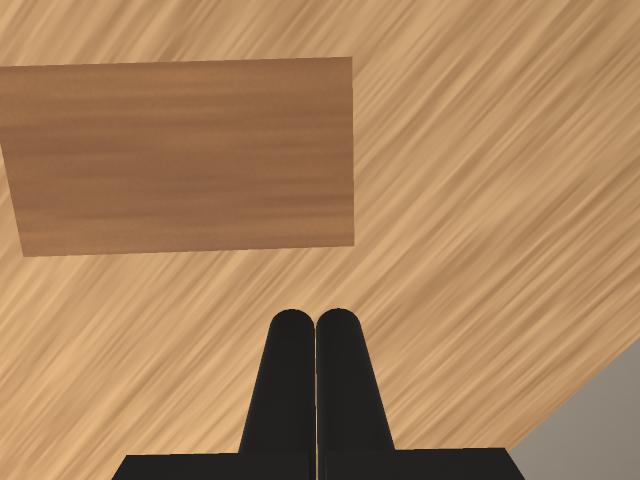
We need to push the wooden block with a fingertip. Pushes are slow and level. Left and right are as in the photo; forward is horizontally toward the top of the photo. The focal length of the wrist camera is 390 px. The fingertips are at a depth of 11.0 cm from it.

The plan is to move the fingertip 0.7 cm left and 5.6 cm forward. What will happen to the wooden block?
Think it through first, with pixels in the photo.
The push goes from (315, 334) to (285, 129).
In the photo, it goes mostly up.
The center of mass is at (207, 159). Projected to the push's height, it's at (200, 160).
The push's line passes right of the center of mass.
Pushing up, right of the center of mass, turns it counterclockwise.
Answer: It slides, and turns counterclockwise by about 40° (seen from above).
